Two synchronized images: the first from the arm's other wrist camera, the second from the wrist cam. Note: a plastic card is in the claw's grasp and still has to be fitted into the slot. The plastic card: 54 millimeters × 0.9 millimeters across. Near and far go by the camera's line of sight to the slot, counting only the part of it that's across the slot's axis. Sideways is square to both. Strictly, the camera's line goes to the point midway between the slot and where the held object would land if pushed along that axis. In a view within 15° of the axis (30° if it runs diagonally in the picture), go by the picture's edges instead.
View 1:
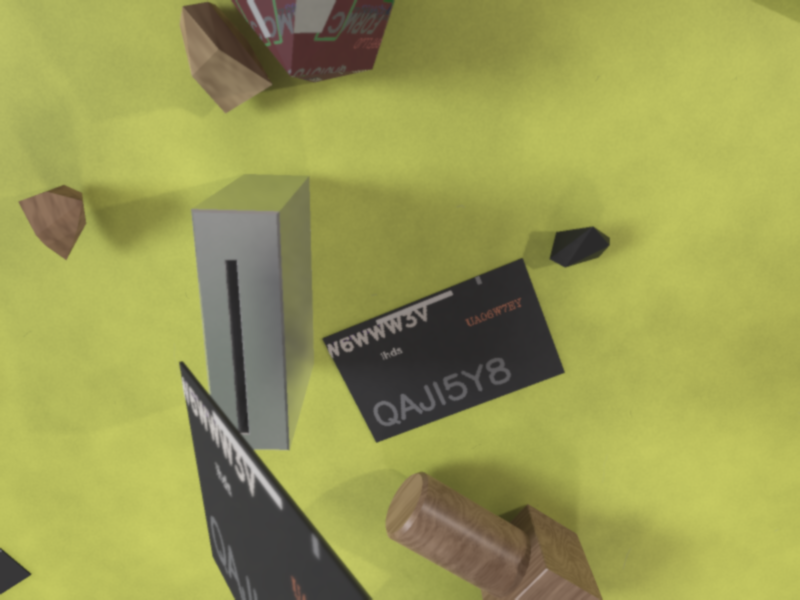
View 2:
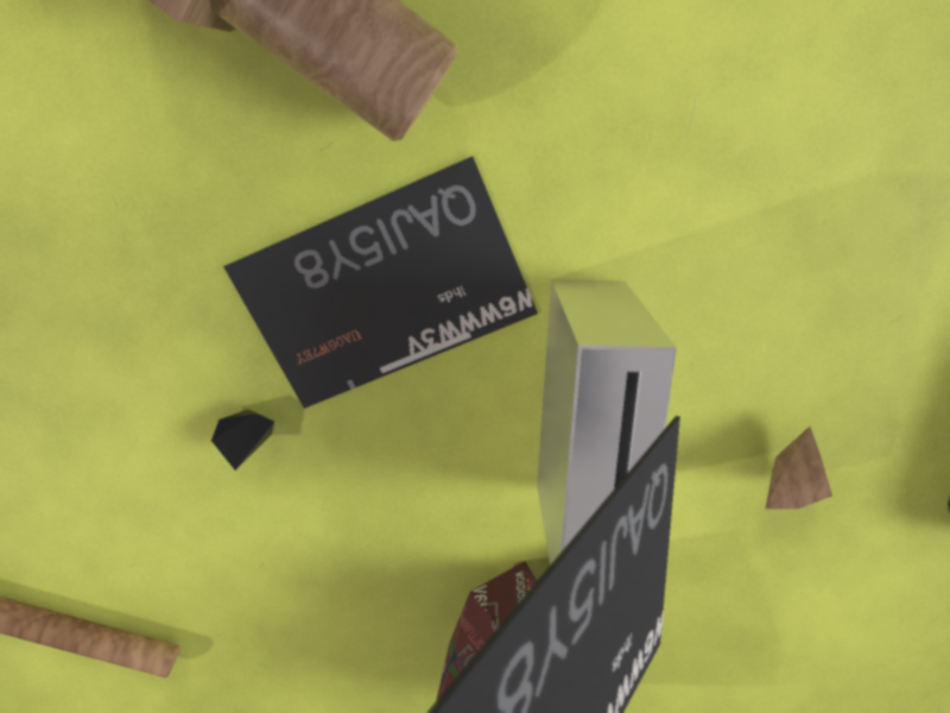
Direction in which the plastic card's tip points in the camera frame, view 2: [0.54, -0.33, 0.77]
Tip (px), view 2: (667, 537)
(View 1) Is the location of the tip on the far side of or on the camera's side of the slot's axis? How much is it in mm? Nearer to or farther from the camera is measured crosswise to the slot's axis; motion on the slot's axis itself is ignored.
8.5 mm to the far side
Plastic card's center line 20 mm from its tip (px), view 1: (226, 510)
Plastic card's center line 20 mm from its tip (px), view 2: (629, 596)
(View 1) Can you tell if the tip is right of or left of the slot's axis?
Right
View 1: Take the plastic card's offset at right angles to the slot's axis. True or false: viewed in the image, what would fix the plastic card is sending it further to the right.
False
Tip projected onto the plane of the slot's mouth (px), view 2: (625, 439)
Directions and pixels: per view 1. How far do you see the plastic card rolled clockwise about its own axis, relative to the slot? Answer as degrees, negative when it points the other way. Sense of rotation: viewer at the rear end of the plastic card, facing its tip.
-3
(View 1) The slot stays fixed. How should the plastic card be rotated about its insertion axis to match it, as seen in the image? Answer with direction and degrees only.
clockwise 3 degrees
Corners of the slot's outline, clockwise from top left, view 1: (225, 260), (236, 260), (249, 433), (238, 433)
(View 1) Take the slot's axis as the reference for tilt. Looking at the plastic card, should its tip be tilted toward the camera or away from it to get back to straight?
toward
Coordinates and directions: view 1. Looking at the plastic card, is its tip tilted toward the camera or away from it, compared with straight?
away
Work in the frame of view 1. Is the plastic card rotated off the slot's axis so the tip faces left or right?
Left
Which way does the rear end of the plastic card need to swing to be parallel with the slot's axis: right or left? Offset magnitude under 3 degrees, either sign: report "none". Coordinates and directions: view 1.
Left
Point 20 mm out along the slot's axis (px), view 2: (639, 517)
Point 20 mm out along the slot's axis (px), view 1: (219, 384)
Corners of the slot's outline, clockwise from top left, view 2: (627, 371), (640, 372), (616, 563), (605, 563)
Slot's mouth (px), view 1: (237, 351)
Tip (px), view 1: (198, 464)
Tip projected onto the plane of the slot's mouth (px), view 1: (240, 380)
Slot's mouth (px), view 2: (621, 473)
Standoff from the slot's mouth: 41.3 mm
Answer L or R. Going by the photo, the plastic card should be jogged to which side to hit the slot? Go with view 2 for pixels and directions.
L
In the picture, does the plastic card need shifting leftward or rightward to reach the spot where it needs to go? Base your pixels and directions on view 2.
It needs shifting leftward.
